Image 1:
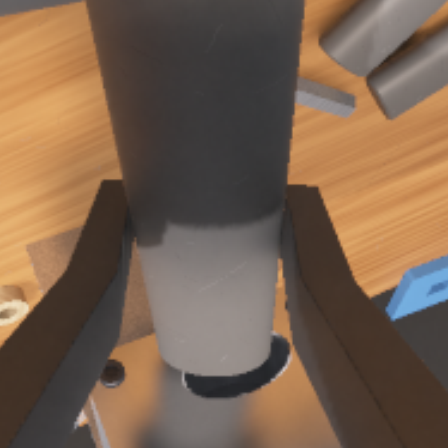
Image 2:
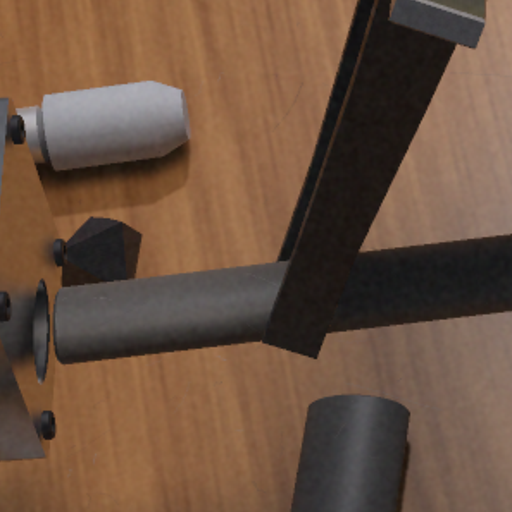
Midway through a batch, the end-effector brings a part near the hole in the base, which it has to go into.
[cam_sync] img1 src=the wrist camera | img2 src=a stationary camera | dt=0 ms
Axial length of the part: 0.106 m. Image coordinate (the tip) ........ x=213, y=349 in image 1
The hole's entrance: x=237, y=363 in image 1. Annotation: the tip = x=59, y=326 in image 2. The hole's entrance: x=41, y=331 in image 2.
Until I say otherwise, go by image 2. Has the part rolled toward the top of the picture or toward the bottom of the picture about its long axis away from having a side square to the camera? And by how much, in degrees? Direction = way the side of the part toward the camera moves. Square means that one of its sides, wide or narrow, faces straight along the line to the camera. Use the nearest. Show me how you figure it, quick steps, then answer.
Across its tip, its midline runs from x=54, y=302 to x=64, y=350
Square to the camera, that would run from x=55, y=298 to x=62, y=353
So it's rolled about 28° toward the bottom of the picture
Answer: 28° down
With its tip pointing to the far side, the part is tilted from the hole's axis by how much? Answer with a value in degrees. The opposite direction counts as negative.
-3
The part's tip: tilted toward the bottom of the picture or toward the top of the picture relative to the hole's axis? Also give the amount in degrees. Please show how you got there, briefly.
Tip at x=59, y=326
50 mm back along its center line: x=304, y=297
If it were straight, that would be at x=304, y=307
The difference has a component of 10.4 px toward the top of the picture
At about 4.93 px/mm, that's 10.4 / 4.93 = 2.1 mm
Its back end leans asin(2.1 / 50) = 2° that way, so its tip points toward the bottom of the picture
Answer: 2° down
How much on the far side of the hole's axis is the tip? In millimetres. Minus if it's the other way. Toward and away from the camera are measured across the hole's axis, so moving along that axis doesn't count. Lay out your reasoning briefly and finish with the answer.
Image 2: tip at x=59, y=326, hole at x=41, y=331
Image 1: tip at x=213, y=349, hole at x=237, y=363
Let g be the gap along the axis, d the offset away from image 2's camera, and s the offset downward in image 2
s ≈ -0.7 mm
In image 2 it looks 3.5 mm out along the axis: 0.98 g + 0.2 d = 3.5
In image 1 it looks -5.2 mm across the axis (right is positive): -0.94 d + 0.33 s = -5.2
Solving: g = 2.5 mm, d = 5.3 mm
Answer: 5.3
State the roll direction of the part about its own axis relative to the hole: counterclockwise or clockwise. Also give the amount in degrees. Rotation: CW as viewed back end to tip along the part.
25° clockwise
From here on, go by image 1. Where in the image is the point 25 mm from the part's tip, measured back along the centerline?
x=210, y=294
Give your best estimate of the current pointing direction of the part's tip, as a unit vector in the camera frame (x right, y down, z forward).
[0.12, 0.52, 0.85]
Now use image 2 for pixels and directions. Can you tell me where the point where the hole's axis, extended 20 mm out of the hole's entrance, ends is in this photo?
x=140, y=323
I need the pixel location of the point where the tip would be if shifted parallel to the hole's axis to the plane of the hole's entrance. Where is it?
x=46, y=327
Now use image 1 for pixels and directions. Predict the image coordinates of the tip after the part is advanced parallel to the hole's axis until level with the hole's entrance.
x=213, y=353
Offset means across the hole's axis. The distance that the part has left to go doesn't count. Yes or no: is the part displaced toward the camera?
No
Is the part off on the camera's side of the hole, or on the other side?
the other side
